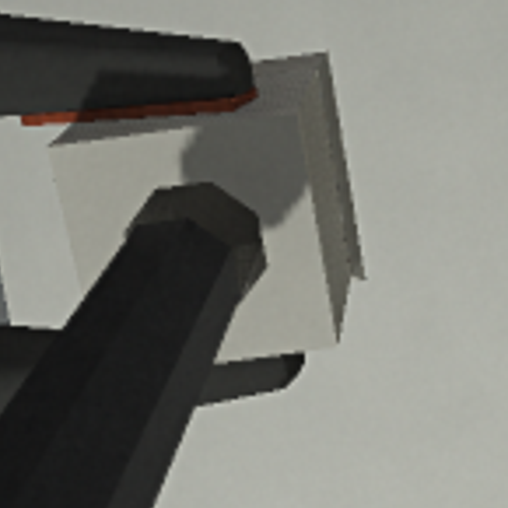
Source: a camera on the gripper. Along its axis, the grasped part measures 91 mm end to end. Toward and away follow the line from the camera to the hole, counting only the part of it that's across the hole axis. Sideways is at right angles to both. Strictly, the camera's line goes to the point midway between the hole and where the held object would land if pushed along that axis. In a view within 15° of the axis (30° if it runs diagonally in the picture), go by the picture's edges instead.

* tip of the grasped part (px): (175,280)
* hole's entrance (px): (196,249)
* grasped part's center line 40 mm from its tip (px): (86,438)
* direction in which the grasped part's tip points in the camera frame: [-0.02, -0.33, 0.94]
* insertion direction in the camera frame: [-0.03, -0.33, 0.94]
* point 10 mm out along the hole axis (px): (181,277)
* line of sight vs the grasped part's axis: 21°
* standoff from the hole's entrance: 10.7 mm
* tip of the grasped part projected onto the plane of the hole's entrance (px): (191,250)
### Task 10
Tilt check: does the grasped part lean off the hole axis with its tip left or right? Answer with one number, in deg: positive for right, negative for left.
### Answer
0
